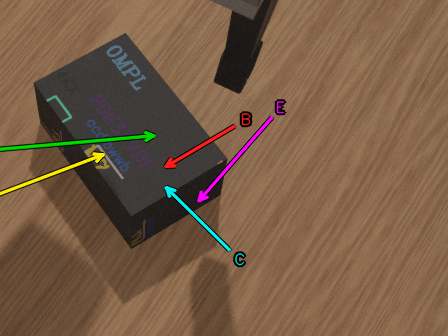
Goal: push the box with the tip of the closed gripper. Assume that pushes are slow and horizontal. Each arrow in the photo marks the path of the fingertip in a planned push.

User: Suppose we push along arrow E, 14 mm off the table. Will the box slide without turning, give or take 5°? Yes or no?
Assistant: No
